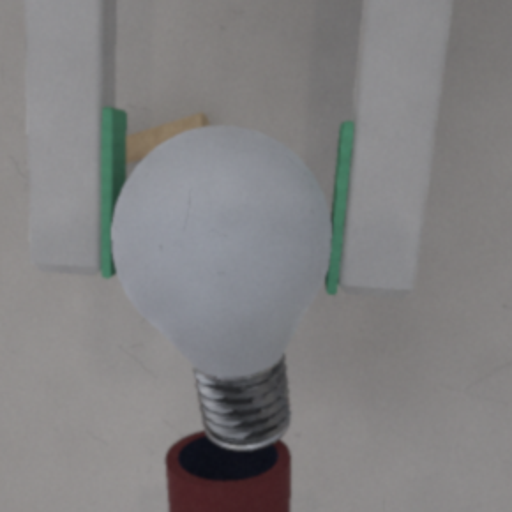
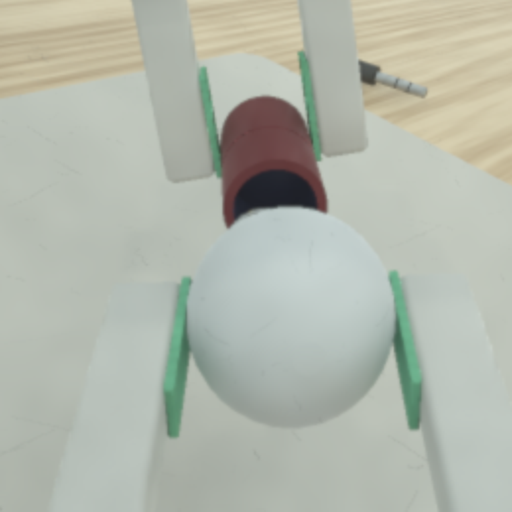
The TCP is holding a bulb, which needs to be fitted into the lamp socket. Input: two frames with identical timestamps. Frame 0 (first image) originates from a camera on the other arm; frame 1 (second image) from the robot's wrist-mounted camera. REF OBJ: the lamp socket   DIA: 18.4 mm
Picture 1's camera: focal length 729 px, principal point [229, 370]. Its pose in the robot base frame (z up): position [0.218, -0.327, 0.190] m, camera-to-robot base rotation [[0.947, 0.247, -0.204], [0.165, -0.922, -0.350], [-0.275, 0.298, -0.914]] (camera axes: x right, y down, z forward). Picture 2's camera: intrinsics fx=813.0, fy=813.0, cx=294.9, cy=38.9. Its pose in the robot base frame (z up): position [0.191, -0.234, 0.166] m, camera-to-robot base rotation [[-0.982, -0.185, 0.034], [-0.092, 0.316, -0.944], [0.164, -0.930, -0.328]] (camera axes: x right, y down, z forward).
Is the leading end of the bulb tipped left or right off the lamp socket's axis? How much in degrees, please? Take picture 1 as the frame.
6° right
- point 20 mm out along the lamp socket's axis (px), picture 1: [224, 352]

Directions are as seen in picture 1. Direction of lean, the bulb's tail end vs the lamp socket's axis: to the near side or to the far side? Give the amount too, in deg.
12° to the near side

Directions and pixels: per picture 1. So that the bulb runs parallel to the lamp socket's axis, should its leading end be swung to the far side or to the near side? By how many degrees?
12° to the near side
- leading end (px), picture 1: [247, 424]

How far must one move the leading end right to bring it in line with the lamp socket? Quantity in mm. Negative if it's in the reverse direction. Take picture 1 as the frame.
-3.8

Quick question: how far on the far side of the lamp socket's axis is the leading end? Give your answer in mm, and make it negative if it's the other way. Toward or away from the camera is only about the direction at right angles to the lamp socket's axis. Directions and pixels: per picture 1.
6.9
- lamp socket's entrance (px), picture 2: [275, 208]
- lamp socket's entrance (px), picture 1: [228, 455]
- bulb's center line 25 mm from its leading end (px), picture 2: [279, 286]
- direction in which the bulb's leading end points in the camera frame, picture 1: [0.12, 0.82, 0.56]
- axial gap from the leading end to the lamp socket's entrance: 2.7 mm
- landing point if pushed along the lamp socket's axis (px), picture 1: [247, 437]
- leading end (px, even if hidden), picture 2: [263, 245]
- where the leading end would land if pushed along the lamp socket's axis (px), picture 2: [262, 239]
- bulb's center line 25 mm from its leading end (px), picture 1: [231, 310]

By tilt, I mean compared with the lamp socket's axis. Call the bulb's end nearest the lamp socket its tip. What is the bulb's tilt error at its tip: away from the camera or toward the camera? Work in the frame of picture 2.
The tip is off by 12° away from the camera.

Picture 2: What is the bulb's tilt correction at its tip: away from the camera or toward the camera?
The tip needs 12° toward the camera.
